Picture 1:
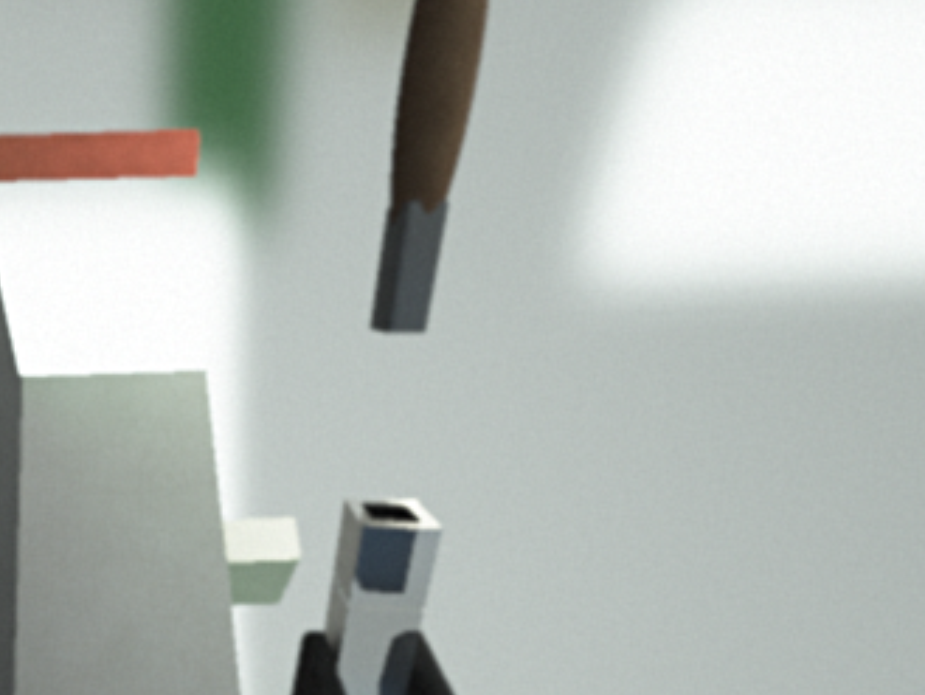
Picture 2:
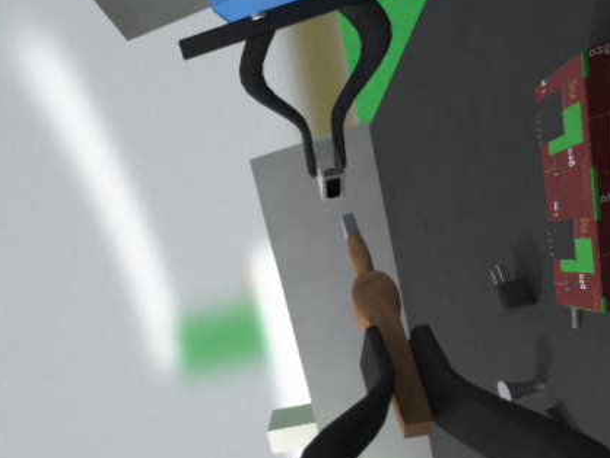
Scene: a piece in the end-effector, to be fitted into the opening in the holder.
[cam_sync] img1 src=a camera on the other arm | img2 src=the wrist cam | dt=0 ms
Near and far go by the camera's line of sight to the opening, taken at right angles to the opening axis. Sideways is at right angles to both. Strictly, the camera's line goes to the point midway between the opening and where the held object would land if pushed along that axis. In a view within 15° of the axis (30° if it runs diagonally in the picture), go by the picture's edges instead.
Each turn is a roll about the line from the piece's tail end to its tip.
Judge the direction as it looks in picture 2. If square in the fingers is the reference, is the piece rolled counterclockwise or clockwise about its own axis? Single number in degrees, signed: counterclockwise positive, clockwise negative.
13
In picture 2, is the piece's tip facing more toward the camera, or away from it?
away
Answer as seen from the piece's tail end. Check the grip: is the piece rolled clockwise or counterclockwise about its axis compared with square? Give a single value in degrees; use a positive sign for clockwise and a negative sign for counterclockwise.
-13
